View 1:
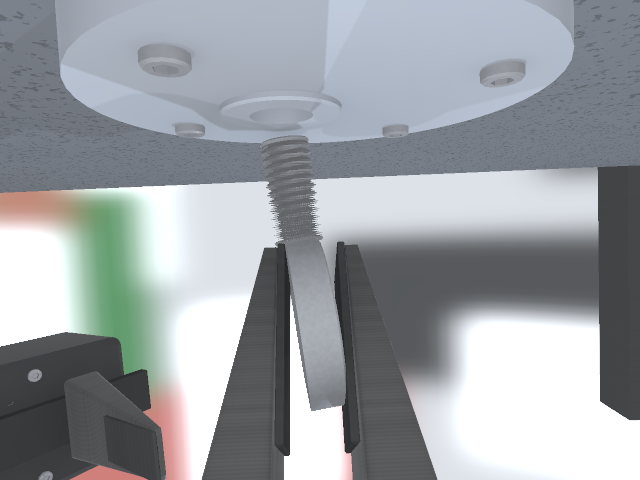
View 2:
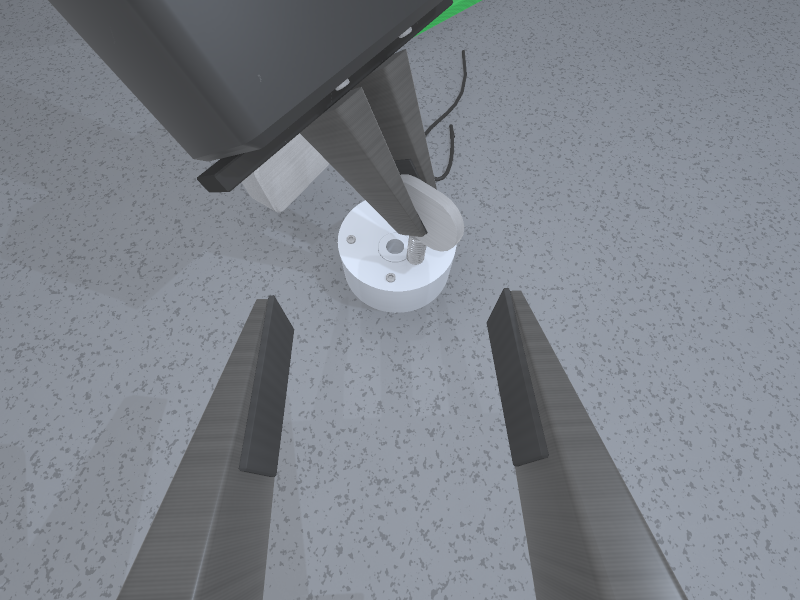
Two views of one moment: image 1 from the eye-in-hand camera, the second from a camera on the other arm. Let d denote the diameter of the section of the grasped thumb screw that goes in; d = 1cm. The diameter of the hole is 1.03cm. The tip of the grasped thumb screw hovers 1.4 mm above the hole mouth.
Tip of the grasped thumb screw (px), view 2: [415, 258]
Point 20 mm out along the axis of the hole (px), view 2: [395, 224]
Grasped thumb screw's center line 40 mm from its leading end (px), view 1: [314, 341]
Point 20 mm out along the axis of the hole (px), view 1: [287, 239]
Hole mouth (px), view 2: [395, 246]
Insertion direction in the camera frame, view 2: [-0.01, 0.45, 0.89]
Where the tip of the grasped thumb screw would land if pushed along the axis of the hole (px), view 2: [414, 259]
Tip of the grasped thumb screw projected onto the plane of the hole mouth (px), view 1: [283, 134]
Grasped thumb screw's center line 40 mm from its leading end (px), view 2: [423, 204]
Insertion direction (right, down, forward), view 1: [-0.04, -1.00, -0.05]

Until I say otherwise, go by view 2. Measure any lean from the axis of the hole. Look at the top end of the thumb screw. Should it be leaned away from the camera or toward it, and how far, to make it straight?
Toward the camera, 6 degrees

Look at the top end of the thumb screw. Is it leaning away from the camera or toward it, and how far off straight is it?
Away from the camera, 6 degrees

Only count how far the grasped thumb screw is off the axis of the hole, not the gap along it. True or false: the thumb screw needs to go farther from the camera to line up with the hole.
True
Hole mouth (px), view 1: [281, 116]
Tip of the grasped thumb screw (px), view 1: [284, 141]

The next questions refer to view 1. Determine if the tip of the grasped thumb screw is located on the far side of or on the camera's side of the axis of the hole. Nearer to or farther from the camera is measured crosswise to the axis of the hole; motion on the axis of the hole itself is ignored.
Far side

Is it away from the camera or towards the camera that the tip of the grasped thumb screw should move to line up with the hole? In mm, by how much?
Towards, 13.9 mm
